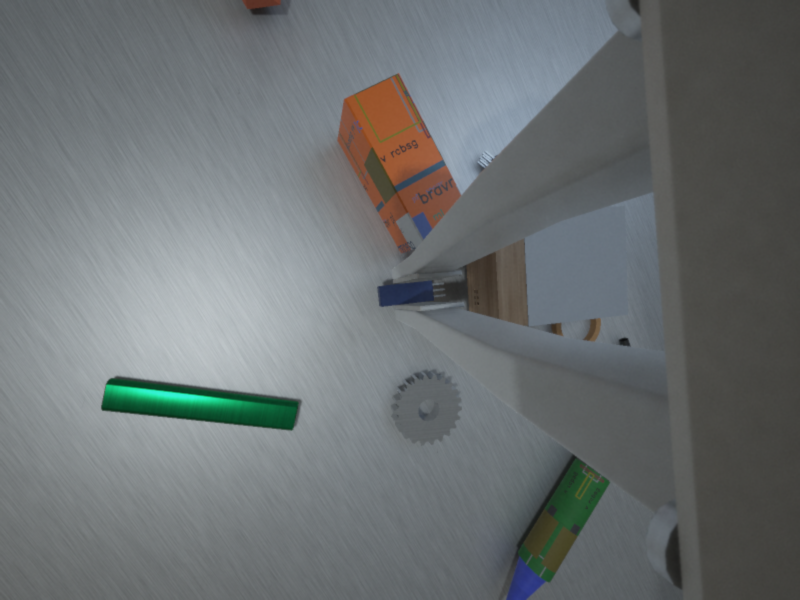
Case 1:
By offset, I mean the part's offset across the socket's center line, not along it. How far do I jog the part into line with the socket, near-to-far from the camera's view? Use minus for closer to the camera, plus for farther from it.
-6.8 mm

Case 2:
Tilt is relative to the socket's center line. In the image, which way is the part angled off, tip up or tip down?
Tip up

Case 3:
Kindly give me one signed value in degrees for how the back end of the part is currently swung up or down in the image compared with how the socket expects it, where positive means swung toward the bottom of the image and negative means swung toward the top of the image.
+2°

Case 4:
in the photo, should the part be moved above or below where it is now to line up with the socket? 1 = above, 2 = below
2
